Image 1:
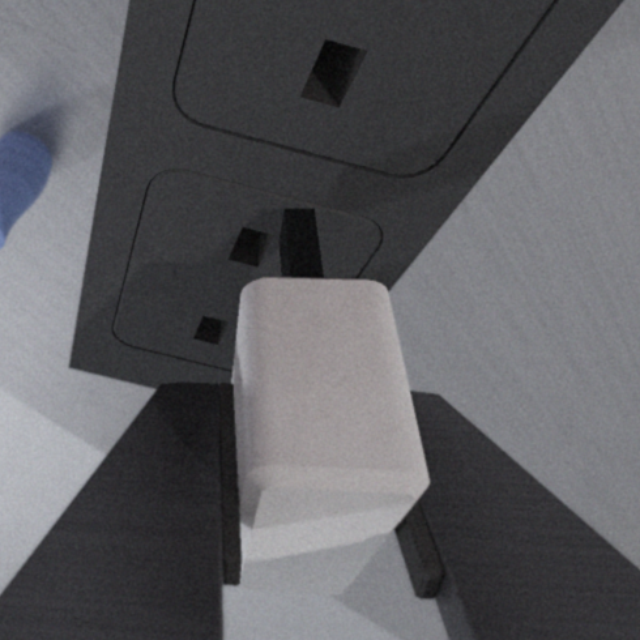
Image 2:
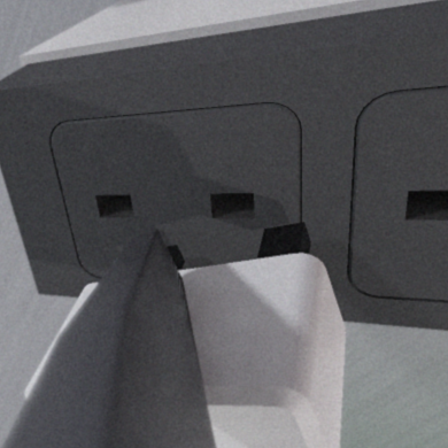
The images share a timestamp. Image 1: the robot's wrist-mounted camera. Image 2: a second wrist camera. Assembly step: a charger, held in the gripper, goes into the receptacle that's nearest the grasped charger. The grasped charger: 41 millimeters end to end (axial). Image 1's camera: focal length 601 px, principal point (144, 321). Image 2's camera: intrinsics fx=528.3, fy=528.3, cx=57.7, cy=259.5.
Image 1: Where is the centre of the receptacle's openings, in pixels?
(229, 292)

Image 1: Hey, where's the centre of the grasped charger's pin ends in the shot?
(285, 276)

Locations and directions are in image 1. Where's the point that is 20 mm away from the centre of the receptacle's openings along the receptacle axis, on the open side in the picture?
(219, 393)

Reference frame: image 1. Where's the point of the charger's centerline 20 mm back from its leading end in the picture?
(295, 388)

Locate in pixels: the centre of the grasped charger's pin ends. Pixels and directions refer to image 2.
(222, 244)

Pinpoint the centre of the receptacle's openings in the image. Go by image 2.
(170, 206)

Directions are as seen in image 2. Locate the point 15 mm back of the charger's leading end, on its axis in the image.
(204, 300)

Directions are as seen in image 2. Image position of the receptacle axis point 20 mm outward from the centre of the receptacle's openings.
(135, 266)

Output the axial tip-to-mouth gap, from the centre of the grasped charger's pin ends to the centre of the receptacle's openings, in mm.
3 mm

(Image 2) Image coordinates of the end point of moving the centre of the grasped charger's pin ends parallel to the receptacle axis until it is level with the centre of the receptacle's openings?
(225, 237)

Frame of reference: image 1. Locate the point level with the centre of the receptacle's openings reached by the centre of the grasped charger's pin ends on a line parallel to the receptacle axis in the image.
(285, 264)

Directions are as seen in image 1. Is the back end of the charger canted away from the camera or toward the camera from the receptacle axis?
away

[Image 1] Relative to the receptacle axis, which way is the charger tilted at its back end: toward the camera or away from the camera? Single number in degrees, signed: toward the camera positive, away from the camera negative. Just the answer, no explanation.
-1.7

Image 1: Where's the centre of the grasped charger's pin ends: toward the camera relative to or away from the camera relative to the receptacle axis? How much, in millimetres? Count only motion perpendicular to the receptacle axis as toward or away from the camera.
toward, 7 mm

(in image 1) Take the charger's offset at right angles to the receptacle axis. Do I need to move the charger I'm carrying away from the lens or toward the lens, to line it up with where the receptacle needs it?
I need to move it away from the lens.

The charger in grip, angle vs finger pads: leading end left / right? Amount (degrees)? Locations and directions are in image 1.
0.0°

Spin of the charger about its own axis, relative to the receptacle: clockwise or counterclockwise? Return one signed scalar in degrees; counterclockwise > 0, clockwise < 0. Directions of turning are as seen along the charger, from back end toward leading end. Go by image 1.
+14.2

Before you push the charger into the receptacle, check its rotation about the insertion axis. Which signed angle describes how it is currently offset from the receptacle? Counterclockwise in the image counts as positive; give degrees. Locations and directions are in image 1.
+14.2°

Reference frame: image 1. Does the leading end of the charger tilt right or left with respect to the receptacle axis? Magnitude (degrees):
left, 4.5°

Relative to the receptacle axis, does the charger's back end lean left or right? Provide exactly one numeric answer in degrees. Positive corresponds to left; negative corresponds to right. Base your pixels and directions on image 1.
-4.5
